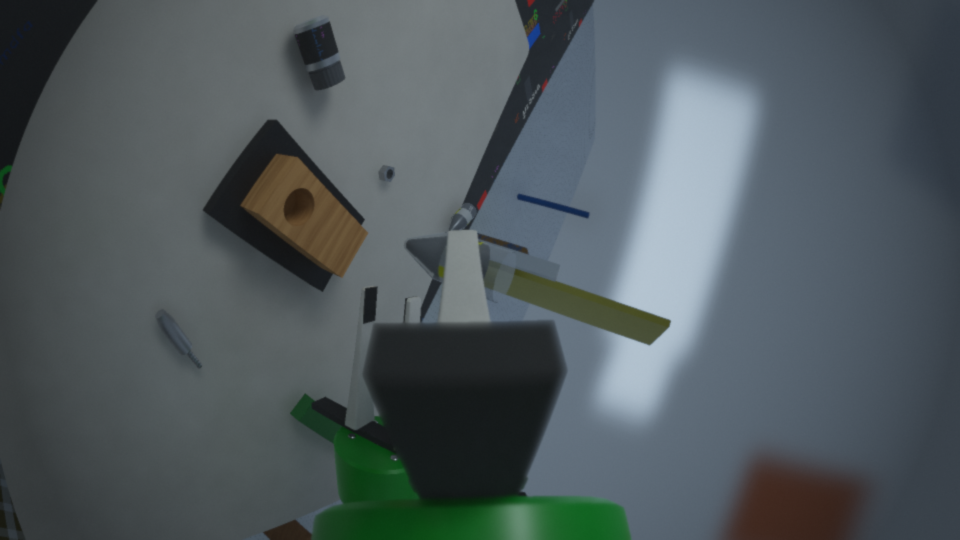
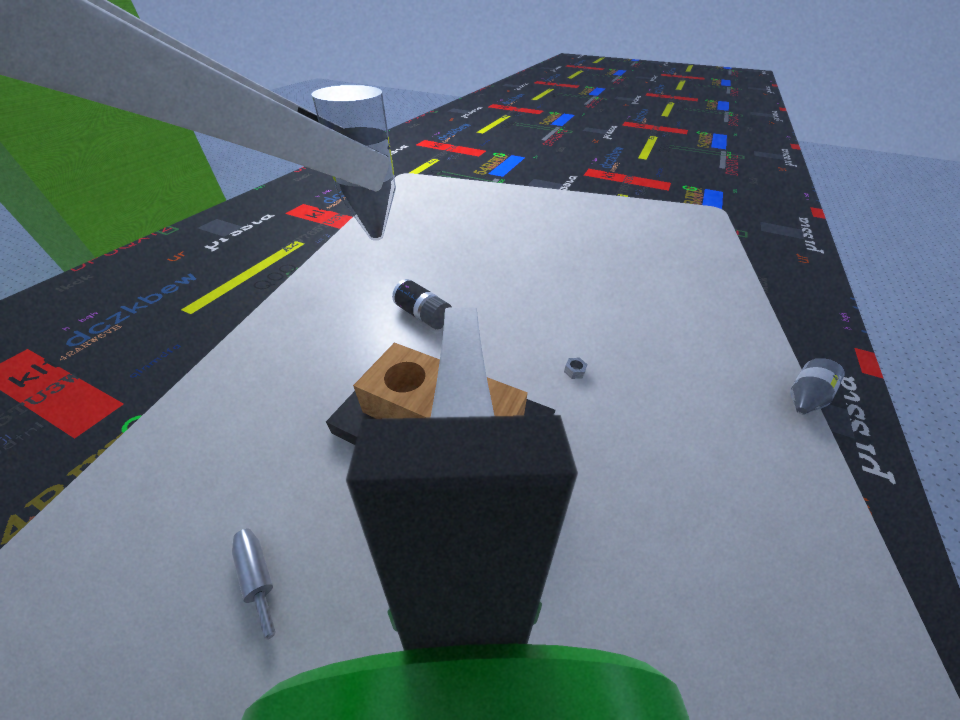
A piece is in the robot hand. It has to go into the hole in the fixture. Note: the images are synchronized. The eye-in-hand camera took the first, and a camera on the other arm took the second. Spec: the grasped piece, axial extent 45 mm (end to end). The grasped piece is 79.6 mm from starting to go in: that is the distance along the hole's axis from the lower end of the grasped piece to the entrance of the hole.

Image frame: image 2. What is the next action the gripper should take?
It's lined up and straight, so push it straight in.
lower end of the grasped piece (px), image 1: (407, 243)
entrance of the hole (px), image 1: (299, 207)
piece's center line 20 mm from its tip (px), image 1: (446, 257)
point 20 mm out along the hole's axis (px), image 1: (320, 214)
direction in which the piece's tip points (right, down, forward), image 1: [-0.88, -0.31, 0.37]
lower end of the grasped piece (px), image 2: (376, 237)
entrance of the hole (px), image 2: (404, 376)
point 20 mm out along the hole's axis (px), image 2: (399, 349)
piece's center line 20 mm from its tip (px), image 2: (365, 182)
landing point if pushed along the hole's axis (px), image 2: (404, 376)
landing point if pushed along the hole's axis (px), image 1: (299, 206)
